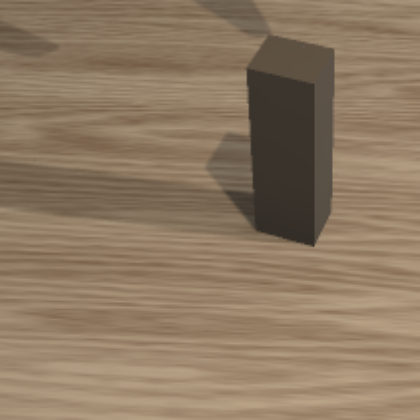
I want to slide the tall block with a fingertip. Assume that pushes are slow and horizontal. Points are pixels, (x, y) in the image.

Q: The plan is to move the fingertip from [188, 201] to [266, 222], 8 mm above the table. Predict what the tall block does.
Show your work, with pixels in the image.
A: In the image, it goes mostly right.
The center of mass is at [292, 145]. Projected to the push's height, it's at [293, 210].
The push's line passes below the center of mass.
Pushing right, below the center of mass, turns it counterclockwise.
Answer: It slides, and turns counterclockwise by about 20° (seen from above).
